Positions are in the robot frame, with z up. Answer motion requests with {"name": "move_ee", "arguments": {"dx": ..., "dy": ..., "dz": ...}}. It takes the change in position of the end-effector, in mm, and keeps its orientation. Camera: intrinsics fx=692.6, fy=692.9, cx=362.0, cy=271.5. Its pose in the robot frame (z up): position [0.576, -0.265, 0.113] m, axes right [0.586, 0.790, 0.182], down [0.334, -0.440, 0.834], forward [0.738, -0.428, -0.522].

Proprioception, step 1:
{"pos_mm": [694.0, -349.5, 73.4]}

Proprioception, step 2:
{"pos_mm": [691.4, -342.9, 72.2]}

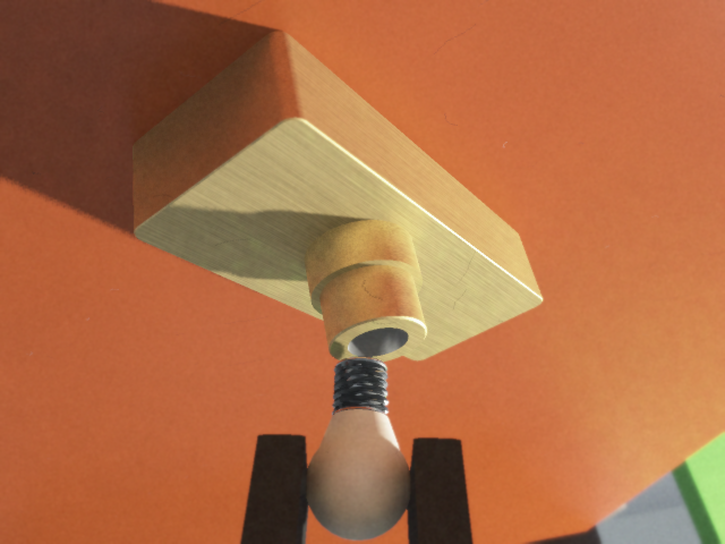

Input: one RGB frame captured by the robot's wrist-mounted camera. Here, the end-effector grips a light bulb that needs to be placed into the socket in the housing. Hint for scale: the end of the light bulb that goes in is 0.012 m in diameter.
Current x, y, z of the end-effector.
[691.4, -342.9, 72.2]
